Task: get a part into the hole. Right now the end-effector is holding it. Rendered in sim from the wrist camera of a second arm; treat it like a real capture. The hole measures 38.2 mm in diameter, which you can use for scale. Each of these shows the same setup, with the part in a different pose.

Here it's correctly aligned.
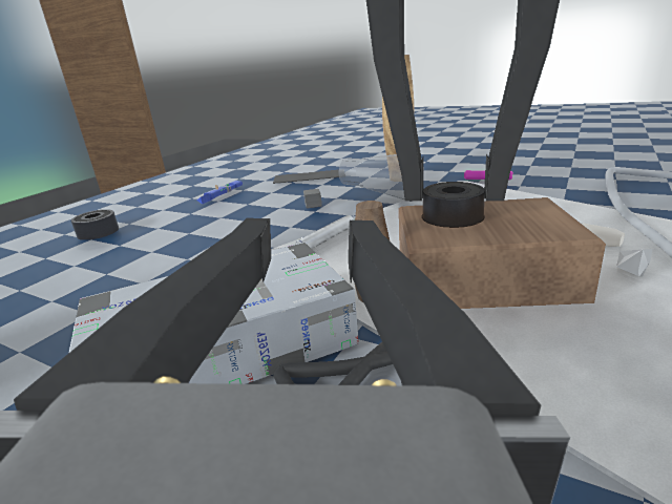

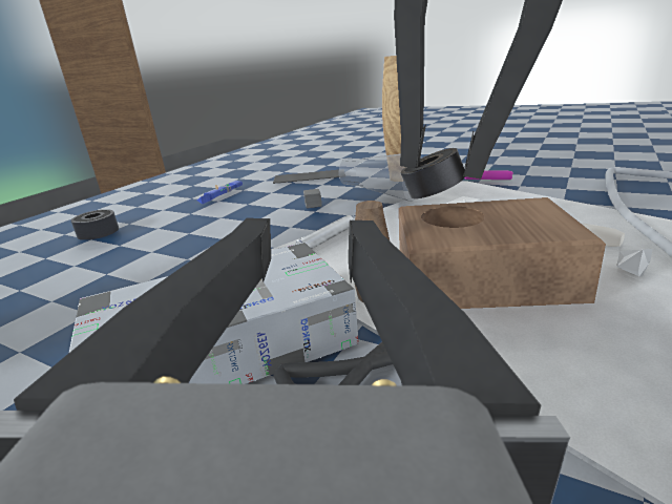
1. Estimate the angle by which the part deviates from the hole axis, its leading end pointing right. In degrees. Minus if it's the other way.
21
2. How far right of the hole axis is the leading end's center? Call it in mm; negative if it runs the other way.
-9.7
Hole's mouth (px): [452, 216]
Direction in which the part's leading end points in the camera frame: [0.42, 0.86, 0.29]
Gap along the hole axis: 17.8 mm
